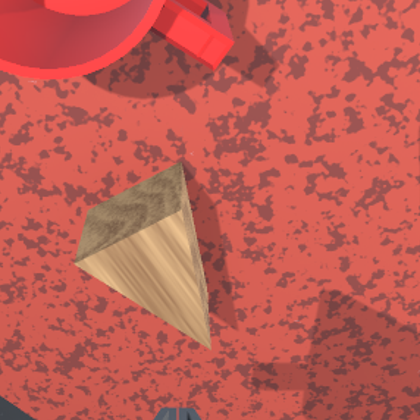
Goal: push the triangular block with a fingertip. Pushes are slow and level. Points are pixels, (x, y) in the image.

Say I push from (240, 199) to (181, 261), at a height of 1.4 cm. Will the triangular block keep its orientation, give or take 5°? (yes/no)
no
